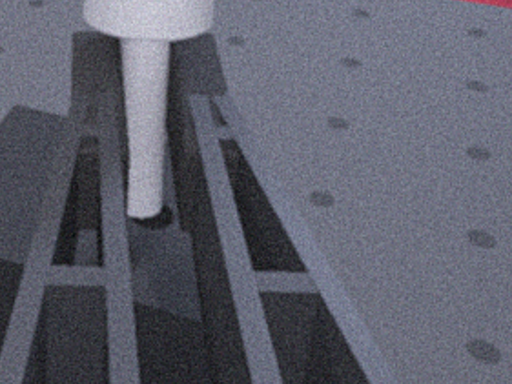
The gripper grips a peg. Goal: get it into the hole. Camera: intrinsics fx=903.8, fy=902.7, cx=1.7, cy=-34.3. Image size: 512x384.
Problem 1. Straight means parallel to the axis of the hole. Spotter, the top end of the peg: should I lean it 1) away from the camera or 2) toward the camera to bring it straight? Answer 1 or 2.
2

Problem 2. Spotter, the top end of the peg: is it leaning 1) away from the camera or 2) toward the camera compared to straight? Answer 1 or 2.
1

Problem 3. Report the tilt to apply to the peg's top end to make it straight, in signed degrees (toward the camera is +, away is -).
+10°

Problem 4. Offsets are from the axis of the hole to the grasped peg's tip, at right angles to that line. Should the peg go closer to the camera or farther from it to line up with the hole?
Farther

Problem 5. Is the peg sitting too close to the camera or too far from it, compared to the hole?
Too close

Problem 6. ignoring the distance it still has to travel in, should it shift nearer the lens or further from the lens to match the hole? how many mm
further from the lens, 3.3 mm

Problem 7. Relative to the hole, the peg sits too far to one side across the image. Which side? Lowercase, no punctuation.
left
